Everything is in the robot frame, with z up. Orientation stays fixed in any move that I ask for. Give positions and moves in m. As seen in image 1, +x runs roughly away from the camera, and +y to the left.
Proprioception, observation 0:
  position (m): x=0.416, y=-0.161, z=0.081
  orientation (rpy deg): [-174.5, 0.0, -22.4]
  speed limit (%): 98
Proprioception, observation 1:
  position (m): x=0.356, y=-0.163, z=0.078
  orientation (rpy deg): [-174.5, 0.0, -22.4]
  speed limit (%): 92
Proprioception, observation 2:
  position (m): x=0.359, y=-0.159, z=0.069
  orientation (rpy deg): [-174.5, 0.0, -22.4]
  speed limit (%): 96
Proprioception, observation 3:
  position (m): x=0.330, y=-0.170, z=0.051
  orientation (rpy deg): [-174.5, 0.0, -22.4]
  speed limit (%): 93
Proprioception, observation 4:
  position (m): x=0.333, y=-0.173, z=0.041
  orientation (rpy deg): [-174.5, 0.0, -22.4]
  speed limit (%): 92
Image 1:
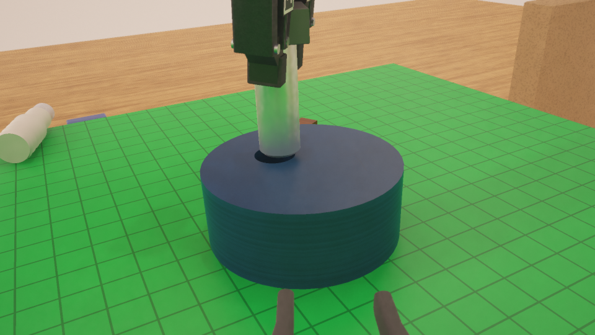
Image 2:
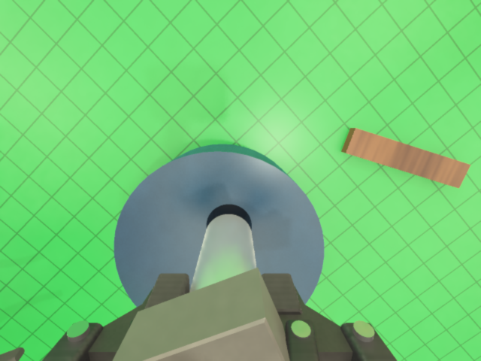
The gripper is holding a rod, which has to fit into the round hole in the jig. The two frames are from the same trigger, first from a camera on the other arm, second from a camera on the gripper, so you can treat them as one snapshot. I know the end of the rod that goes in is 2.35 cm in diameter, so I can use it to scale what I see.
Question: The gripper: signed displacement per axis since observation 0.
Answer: x=-0.083, y=-0.012, z=-0.040
